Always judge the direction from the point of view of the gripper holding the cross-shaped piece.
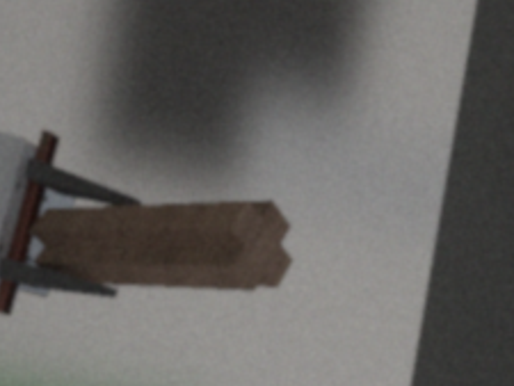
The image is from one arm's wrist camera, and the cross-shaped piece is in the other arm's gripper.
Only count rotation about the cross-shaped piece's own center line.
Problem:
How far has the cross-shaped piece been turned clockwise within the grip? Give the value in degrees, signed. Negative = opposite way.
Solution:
-24.4
